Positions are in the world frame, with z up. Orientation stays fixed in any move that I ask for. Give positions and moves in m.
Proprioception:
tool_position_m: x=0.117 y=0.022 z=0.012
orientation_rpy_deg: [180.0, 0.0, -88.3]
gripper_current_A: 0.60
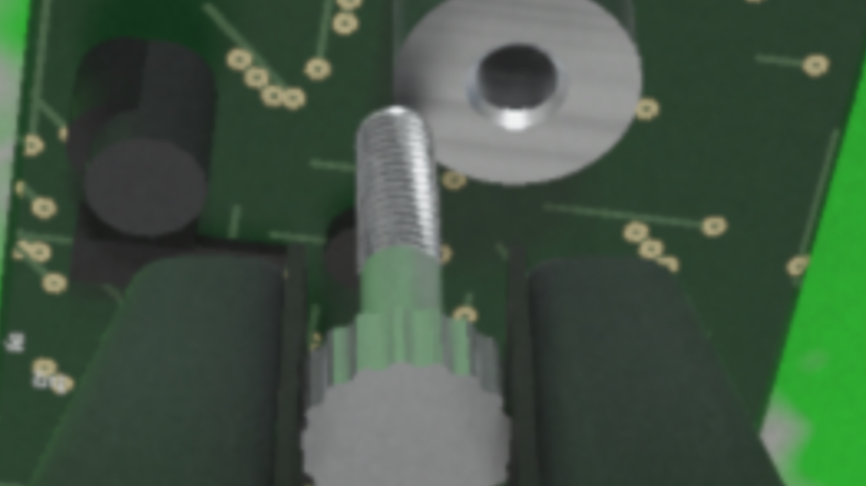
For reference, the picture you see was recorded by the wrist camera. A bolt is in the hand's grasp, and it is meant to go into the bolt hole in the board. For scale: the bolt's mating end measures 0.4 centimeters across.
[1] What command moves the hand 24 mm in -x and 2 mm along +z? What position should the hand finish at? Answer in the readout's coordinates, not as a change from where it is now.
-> x=0.093 y=0.022 z=0.014
